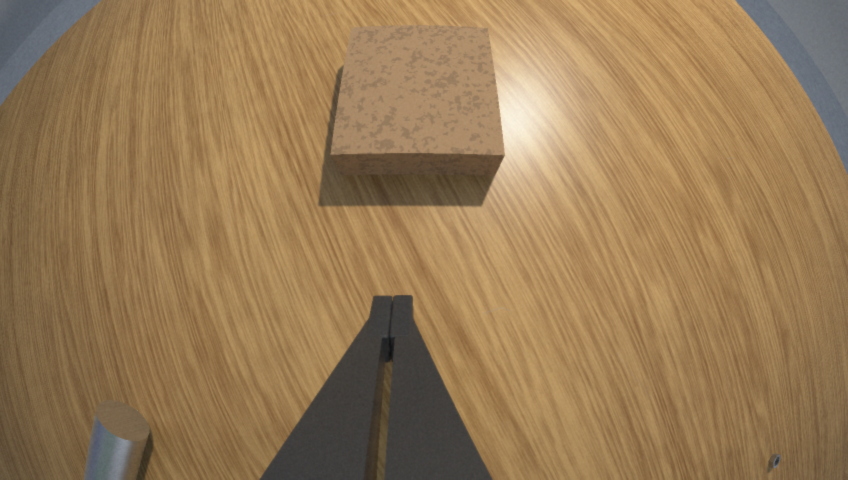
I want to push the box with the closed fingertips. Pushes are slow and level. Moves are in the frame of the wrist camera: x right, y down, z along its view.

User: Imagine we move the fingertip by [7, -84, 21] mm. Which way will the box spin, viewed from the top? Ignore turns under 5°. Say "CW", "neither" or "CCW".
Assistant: neither

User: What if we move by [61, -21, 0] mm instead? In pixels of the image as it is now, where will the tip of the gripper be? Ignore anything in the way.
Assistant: [548, 253]
